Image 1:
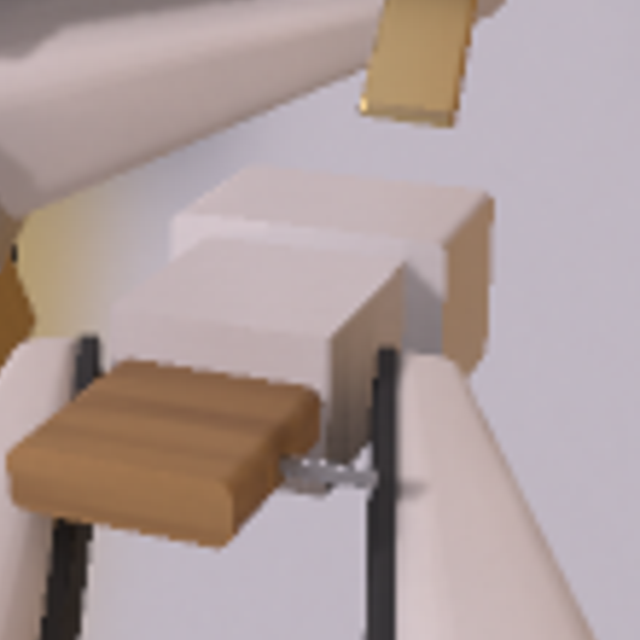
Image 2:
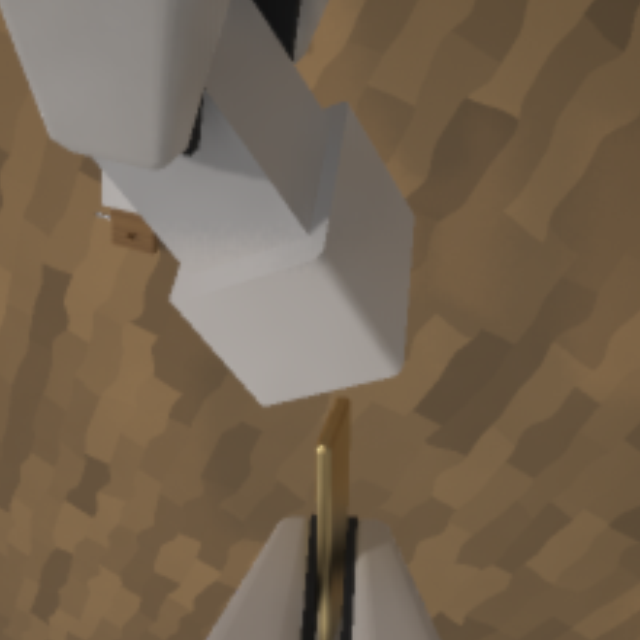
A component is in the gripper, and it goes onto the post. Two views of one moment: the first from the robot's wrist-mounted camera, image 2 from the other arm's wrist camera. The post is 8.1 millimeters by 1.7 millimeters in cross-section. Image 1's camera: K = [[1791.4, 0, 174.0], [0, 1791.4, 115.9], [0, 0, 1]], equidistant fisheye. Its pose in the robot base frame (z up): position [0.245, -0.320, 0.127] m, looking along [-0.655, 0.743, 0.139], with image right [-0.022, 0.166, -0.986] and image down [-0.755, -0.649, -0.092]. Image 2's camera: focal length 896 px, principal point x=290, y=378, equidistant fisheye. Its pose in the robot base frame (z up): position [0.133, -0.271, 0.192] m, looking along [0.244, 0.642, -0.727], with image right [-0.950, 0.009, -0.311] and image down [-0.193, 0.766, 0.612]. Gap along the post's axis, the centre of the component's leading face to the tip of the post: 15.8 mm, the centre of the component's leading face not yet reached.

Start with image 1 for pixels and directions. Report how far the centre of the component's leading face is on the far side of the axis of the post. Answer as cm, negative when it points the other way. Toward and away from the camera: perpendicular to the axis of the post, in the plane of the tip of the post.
0.1
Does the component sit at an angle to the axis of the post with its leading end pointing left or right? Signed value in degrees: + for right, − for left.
13
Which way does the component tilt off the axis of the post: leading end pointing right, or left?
Right
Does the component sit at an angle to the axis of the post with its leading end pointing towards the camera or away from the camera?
Away
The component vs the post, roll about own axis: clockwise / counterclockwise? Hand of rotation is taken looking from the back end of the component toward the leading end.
Counterclockwise
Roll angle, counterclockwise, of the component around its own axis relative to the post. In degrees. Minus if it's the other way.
8
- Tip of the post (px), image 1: x=406, y=118
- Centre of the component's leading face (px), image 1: x=364, y=261
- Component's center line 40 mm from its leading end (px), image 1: x=142, y=471
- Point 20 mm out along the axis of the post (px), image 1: x=367, y=293
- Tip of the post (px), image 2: x=333, y=420
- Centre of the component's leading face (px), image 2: x=341, y=306
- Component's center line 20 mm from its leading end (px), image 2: x=220, y=136
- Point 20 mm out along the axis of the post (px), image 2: x=333, y=260
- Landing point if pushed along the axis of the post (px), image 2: x=340, y=428
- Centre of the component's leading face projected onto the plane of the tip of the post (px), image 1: x=395, y=125
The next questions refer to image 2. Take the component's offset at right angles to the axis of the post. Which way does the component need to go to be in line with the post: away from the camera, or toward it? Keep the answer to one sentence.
It needs to go away from the camera.
